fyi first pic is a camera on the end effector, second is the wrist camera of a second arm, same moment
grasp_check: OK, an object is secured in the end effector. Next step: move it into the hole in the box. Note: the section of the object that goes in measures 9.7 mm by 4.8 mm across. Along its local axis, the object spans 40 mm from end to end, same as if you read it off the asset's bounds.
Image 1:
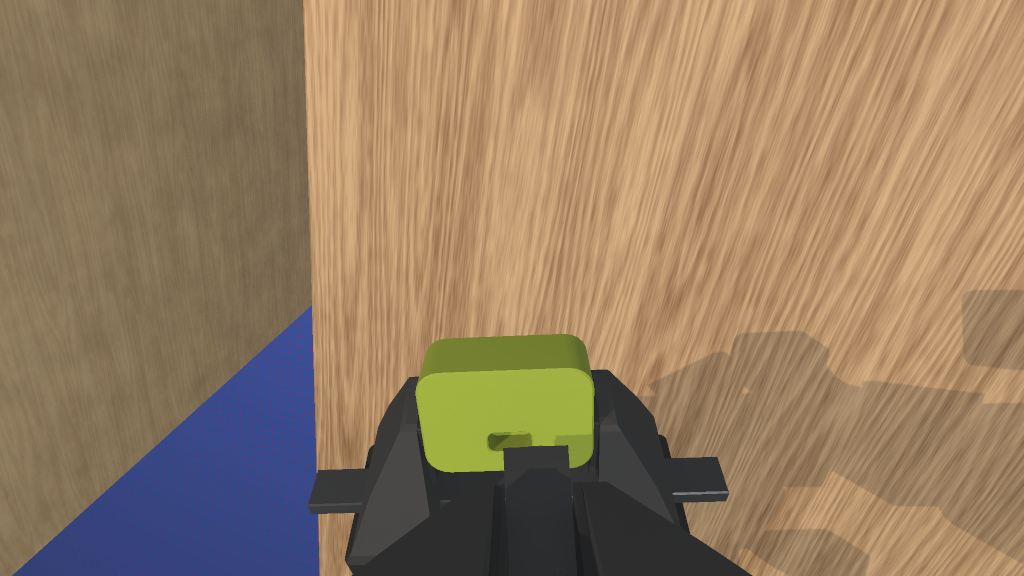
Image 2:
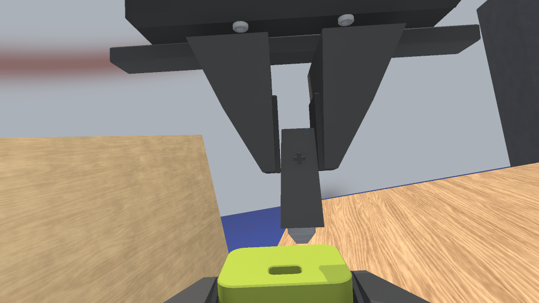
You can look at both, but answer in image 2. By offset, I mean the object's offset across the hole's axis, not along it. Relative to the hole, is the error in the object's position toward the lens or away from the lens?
Away from the lens

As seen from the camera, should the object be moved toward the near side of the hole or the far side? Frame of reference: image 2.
near

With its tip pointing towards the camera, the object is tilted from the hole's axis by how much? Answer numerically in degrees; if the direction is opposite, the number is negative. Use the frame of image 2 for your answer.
6

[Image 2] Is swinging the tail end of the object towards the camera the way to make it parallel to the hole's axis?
Yes

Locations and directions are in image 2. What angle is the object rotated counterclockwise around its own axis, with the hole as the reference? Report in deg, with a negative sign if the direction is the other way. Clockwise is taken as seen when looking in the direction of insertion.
0
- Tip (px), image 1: (535, 449)
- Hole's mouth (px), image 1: (510, 442)
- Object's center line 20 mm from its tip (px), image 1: (539, 511)
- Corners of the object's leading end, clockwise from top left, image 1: (526, 446), (543, 445), (543, 452), (527, 453)
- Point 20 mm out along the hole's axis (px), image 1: (508, 506)
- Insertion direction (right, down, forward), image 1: [0.01, -0.43, 0.90]
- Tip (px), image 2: (302, 242)
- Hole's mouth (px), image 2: (285, 269)
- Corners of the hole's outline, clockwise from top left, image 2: (269, 266), (300, 264), (302, 272), (268, 274)
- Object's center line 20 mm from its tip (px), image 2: (299, 185)
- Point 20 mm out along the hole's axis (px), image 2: (282, 210)
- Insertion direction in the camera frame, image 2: [0.05, 1.00, 0.03]
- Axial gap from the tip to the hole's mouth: 7 mm
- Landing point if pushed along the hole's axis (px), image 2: (303, 263)
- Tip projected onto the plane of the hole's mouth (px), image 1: (534, 428)
